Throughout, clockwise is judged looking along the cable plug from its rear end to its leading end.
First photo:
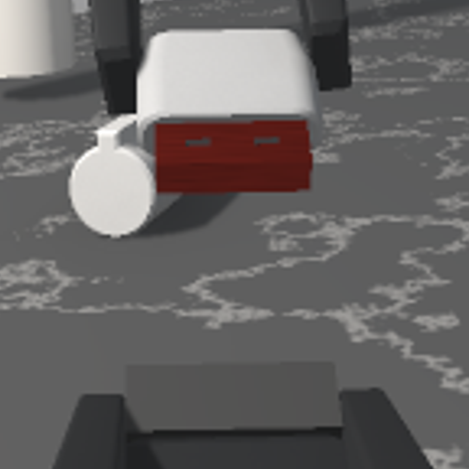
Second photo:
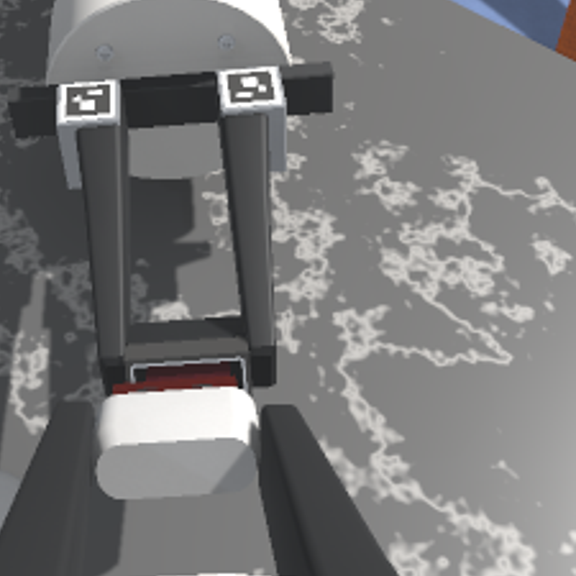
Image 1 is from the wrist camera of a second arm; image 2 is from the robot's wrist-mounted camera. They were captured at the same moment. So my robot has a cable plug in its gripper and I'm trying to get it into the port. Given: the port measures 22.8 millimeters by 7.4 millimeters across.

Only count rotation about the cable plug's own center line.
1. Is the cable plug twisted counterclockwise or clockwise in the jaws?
Counterclockwise
